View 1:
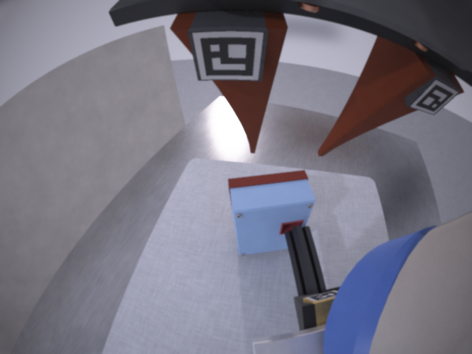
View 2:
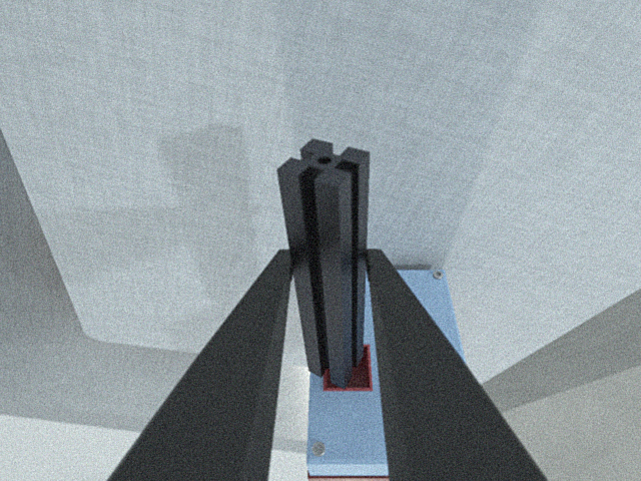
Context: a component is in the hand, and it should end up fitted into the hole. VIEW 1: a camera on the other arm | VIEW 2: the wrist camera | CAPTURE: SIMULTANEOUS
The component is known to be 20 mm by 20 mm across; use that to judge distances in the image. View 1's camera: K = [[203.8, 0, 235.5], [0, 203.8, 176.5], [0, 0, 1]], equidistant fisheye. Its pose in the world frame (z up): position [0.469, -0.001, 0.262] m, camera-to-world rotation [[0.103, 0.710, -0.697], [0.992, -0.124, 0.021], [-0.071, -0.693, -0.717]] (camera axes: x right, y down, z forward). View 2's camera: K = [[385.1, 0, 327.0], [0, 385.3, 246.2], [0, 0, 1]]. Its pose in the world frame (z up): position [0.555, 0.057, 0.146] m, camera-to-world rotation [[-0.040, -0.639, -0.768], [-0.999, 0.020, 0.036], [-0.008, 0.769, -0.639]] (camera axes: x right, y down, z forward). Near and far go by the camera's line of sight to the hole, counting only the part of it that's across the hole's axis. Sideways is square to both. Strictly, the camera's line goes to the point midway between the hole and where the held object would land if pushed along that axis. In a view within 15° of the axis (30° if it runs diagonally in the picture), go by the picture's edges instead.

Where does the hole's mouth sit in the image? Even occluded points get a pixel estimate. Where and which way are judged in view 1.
(291, 228)

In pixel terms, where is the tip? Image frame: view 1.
(296, 230)

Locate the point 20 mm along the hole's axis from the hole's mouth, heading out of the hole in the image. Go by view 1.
(295, 244)

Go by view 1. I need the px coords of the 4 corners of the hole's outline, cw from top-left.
(282, 224), (302, 221), (298, 231), (280, 234)

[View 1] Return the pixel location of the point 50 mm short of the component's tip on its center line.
(308, 274)

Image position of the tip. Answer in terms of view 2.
(336, 363)

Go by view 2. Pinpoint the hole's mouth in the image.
(347, 366)

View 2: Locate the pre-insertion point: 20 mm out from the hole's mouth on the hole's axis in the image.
(347, 348)

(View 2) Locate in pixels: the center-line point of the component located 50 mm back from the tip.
(332, 299)

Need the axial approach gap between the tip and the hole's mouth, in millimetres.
3 mm

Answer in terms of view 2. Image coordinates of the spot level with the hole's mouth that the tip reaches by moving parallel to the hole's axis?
(336, 366)

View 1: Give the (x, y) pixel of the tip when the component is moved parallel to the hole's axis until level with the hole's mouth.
(296, 227)

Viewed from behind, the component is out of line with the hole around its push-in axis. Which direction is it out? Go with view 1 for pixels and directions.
Clockwise

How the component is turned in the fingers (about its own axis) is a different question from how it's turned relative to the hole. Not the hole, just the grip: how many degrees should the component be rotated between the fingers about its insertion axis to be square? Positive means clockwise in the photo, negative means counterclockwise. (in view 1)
-29°

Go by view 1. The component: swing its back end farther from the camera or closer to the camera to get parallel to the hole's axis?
Closer
